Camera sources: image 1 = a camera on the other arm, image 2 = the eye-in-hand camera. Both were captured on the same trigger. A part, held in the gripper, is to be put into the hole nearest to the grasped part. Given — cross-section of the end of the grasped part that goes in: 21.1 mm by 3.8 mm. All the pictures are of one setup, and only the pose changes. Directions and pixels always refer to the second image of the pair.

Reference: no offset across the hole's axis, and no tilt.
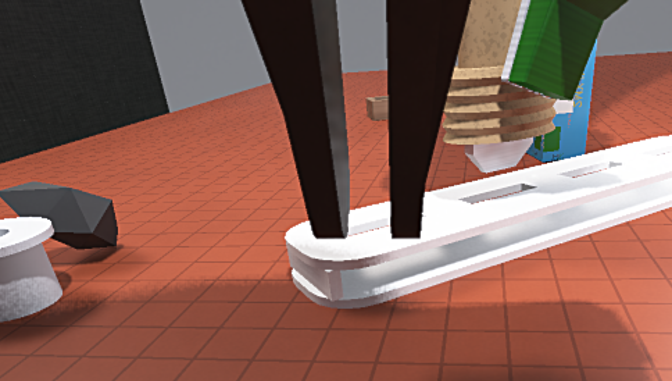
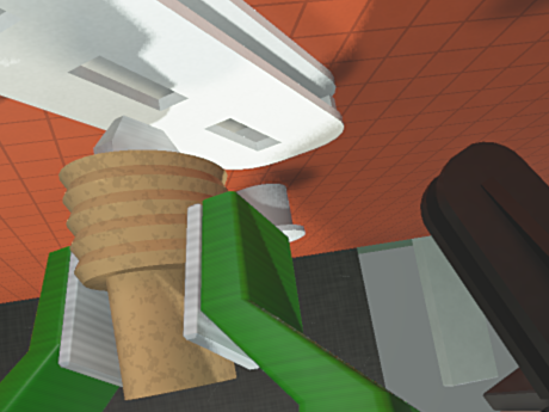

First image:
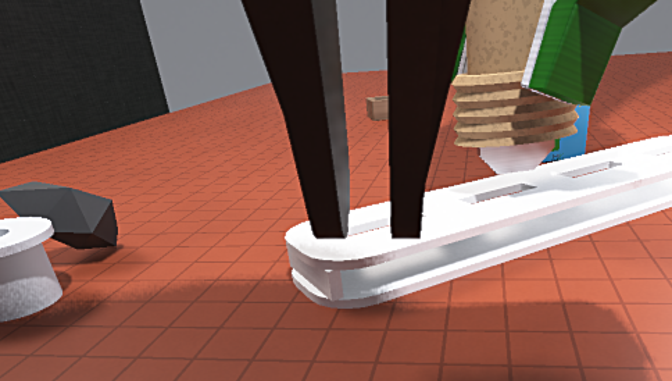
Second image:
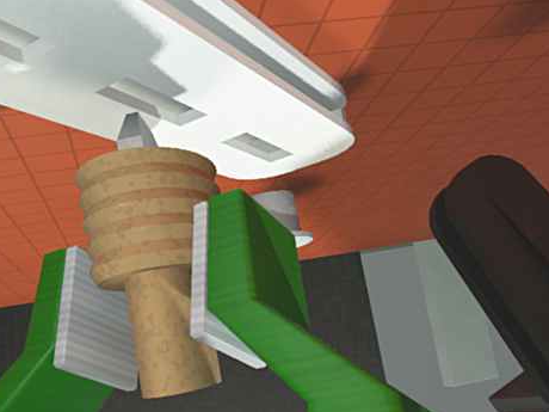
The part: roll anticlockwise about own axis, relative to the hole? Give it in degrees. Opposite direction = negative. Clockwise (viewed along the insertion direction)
-25

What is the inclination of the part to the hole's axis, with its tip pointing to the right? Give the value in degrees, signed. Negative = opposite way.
0

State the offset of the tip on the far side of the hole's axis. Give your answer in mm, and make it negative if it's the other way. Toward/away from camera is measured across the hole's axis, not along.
-5

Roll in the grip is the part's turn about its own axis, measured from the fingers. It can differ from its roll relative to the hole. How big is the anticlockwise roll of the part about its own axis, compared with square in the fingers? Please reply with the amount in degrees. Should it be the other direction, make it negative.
-25

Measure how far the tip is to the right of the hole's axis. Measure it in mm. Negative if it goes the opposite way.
-3

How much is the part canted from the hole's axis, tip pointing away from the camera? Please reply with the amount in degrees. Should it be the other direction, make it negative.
-2

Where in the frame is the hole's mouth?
(156, 104)

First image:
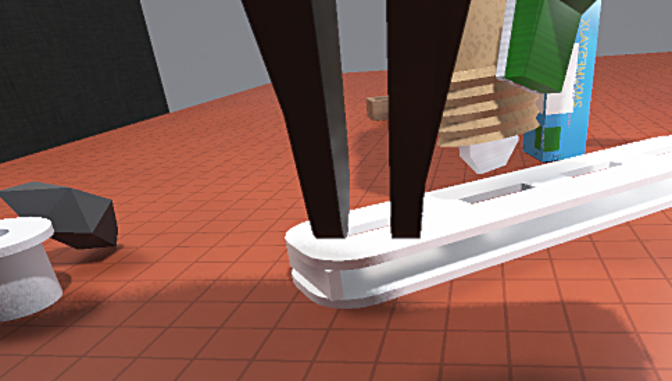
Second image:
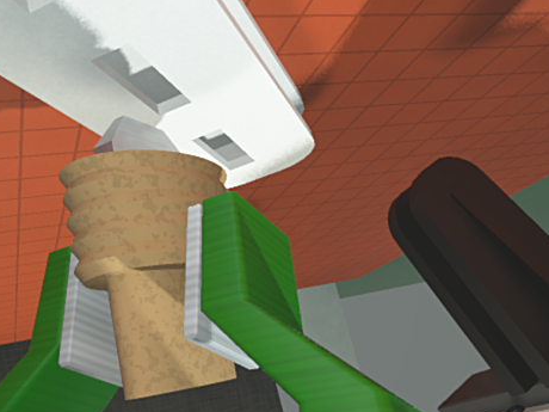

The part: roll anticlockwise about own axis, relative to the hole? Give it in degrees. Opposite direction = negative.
12

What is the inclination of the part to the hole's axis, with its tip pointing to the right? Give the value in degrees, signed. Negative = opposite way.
4

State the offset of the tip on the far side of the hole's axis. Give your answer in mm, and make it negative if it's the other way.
1

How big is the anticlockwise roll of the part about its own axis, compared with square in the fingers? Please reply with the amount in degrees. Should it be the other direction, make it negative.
0

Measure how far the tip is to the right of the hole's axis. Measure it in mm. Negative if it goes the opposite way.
-3

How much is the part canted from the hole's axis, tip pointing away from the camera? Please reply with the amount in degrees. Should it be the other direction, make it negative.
-4

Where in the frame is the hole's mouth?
(146, 83)

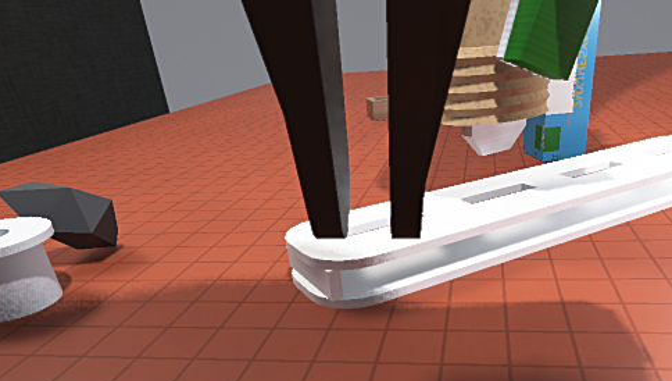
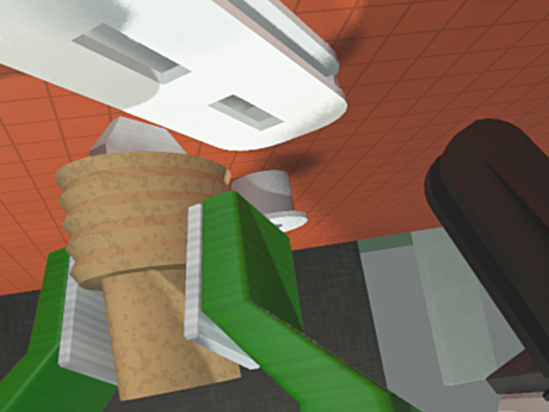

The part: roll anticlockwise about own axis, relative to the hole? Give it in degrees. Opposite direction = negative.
6

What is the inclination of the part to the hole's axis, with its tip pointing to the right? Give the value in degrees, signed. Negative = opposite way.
0

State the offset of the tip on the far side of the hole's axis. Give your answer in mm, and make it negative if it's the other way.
1

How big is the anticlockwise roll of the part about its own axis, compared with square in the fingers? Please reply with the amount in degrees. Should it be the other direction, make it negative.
6

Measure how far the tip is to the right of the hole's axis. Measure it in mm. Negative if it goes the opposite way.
-1

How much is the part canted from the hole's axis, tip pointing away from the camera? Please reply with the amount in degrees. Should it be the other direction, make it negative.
0

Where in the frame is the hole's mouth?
(136, 57)

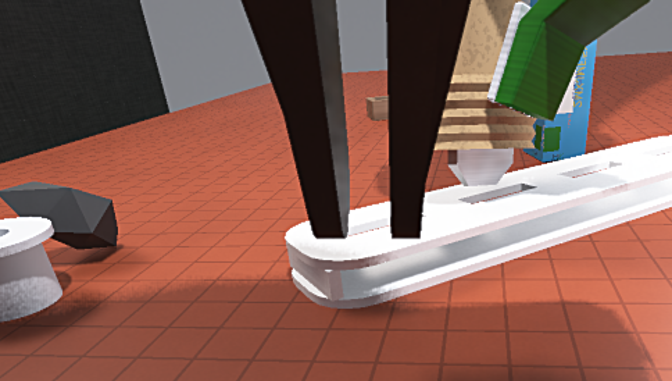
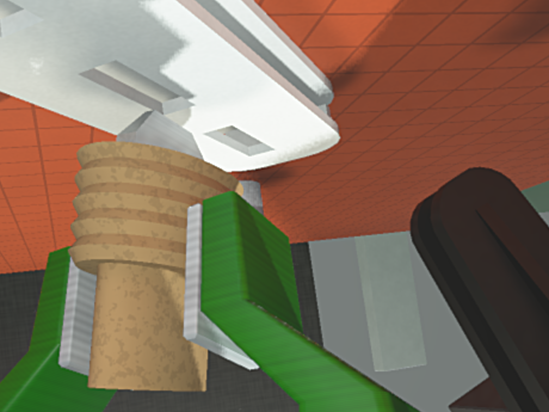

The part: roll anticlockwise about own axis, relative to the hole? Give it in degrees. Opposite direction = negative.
5

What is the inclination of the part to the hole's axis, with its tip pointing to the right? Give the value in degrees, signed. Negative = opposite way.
11

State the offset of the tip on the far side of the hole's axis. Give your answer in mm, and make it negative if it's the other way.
6

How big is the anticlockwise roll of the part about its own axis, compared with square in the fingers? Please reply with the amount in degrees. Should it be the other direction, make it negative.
-1

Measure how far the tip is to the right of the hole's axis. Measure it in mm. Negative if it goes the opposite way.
4

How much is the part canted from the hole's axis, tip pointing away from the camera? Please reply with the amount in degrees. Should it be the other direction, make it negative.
3

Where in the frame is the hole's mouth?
(142, 91)

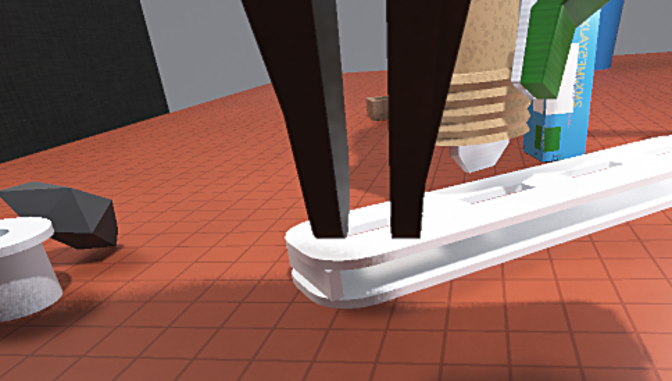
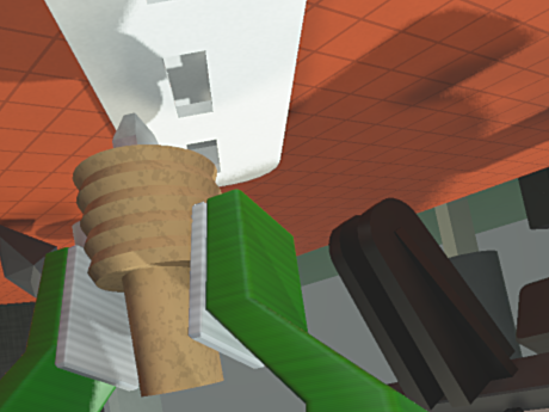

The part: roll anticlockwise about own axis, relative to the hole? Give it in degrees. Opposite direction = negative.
9

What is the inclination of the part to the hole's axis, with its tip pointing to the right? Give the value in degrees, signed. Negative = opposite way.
0

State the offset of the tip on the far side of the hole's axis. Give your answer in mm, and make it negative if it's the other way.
0

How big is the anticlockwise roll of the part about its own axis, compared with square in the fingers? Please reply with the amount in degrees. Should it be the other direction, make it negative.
-21

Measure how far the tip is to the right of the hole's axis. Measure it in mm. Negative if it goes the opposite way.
-10

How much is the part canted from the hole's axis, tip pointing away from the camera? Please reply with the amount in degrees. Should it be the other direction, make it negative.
0

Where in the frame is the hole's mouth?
(190, 87)
